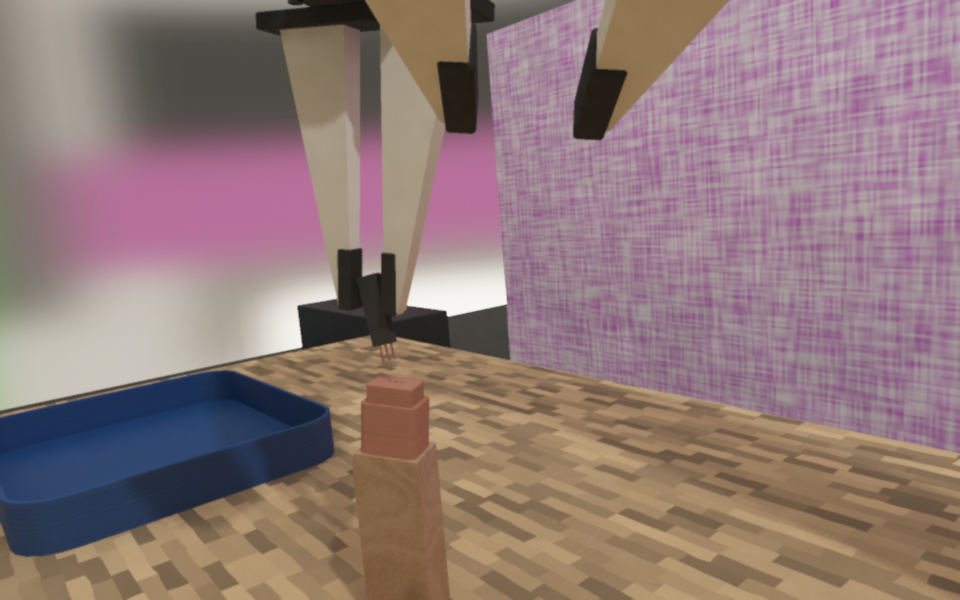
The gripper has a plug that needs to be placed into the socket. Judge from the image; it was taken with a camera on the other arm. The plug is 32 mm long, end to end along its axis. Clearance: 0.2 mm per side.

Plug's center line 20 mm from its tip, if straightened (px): (389, 306)
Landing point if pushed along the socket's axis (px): (388, 381)
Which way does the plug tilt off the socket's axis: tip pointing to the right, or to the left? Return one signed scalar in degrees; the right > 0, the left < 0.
13.8
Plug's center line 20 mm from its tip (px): (376, 307)
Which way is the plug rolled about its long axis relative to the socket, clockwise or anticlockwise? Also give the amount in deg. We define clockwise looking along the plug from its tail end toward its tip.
Hard to tell from this view: somewhere between 30.0° clockwise and 1.0° clockwise. A closer look or another angle would help.
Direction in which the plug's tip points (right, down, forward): [0.24, 0.97, 0.00]
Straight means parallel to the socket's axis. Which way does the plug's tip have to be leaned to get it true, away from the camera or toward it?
Away
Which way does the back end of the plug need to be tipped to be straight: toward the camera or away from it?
The back end needs to be tipped toward the camera.
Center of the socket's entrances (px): (395, 381)
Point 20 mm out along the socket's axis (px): (395, 328)
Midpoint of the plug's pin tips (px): (389, 360)
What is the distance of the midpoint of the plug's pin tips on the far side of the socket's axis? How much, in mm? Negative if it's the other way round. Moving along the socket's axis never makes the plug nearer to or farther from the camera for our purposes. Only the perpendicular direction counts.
-0.2
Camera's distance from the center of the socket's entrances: 25.0 cm
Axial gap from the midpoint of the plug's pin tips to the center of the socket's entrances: 8.2 mm
